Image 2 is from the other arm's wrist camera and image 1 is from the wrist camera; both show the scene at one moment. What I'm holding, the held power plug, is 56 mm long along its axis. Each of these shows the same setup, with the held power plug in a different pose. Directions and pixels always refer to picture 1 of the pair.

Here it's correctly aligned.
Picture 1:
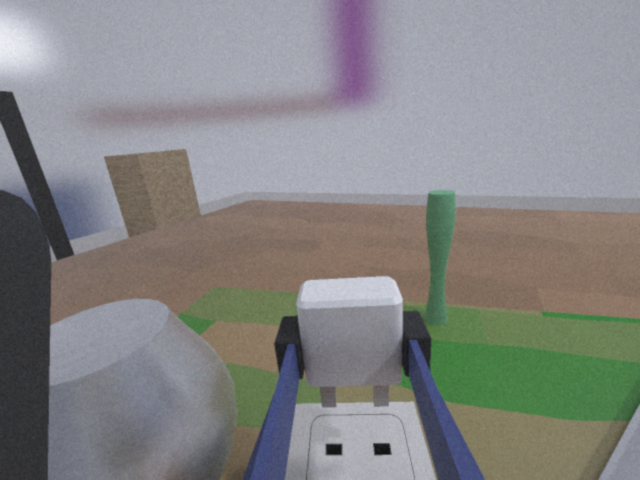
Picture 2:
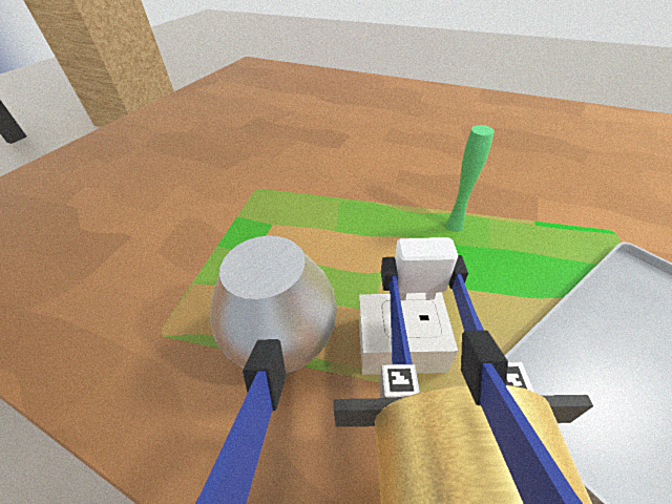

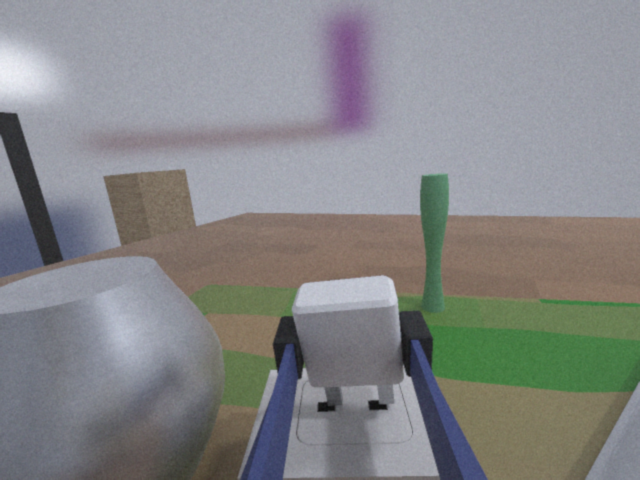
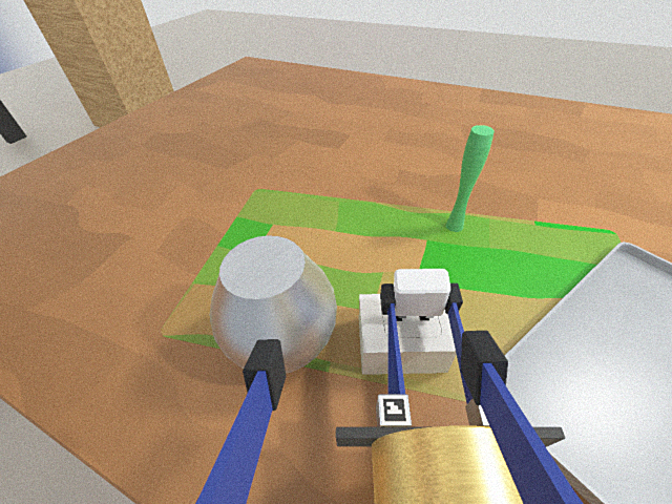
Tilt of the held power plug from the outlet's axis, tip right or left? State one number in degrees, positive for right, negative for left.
4

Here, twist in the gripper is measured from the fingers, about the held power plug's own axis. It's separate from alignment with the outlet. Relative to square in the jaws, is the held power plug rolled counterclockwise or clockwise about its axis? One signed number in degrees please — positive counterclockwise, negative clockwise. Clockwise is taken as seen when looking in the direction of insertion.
-3

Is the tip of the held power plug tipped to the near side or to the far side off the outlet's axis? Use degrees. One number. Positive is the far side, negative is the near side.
7
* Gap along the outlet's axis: 1.3 mm

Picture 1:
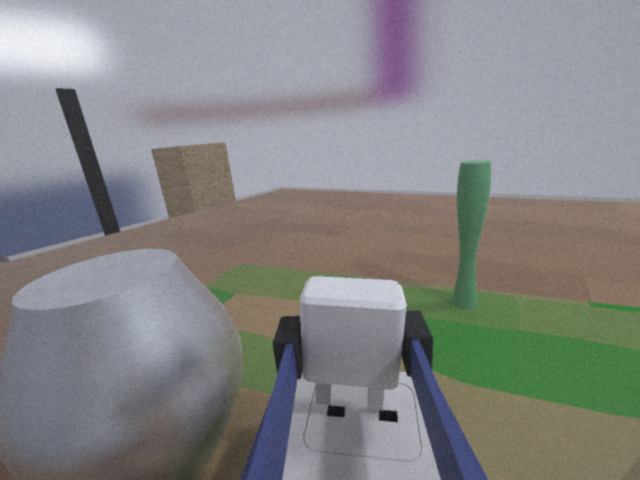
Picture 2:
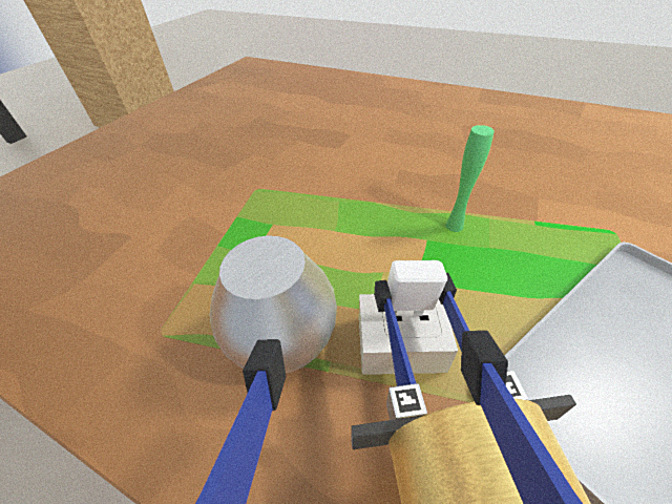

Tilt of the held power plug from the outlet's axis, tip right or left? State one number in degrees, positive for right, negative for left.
-5

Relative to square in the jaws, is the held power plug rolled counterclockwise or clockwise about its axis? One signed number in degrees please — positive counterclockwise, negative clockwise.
-4

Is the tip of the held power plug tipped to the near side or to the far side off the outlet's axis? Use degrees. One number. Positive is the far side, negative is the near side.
0
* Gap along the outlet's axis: 3.3 mm

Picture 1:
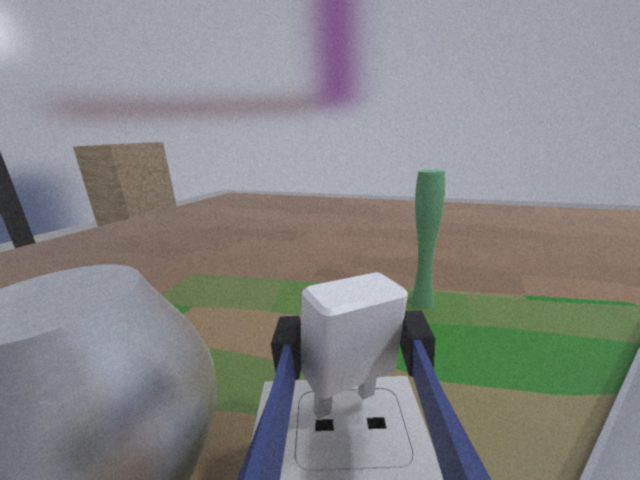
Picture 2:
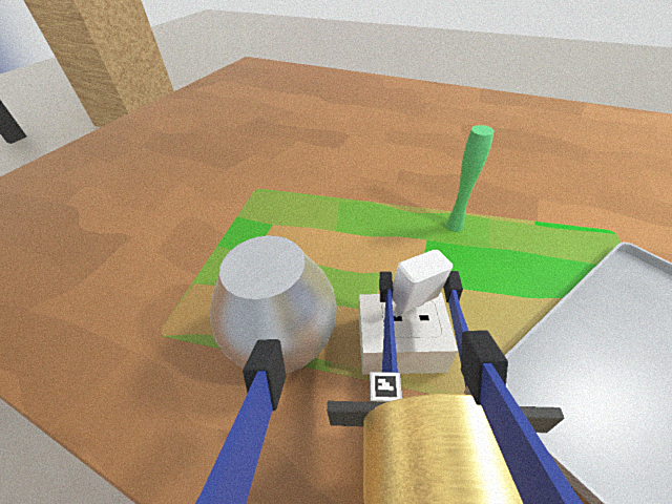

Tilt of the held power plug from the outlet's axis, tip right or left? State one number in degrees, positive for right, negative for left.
-6

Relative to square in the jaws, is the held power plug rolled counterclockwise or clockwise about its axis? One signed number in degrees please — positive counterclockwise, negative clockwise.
31
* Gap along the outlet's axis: 6.6 mm
